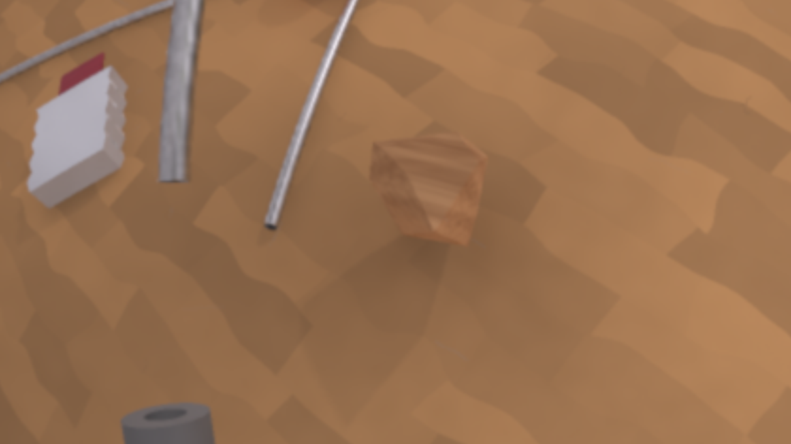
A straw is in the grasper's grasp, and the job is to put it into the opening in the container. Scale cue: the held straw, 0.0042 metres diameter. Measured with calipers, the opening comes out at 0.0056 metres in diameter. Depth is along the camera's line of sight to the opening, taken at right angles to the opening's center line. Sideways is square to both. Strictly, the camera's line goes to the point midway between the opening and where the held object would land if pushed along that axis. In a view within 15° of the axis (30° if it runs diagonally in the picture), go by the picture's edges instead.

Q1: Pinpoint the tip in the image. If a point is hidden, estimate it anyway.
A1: [174, 181]
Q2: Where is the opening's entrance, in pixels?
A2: [165, 414]
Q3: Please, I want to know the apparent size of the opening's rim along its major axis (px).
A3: 44
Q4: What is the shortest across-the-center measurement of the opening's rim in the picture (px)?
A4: 11
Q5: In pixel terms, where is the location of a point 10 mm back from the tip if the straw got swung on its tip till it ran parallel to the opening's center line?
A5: [177, 97]
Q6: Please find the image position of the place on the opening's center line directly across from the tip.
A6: [148, 181]
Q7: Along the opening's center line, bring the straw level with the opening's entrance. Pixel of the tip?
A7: [189, 408]
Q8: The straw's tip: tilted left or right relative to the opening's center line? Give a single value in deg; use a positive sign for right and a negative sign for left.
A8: -1
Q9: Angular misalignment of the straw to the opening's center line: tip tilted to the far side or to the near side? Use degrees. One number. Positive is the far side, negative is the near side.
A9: 1
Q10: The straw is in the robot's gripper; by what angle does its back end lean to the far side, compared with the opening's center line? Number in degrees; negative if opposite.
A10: -1
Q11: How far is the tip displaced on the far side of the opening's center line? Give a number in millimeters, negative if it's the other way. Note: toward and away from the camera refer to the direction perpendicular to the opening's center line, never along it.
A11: 1
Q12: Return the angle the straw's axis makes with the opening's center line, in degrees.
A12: 2
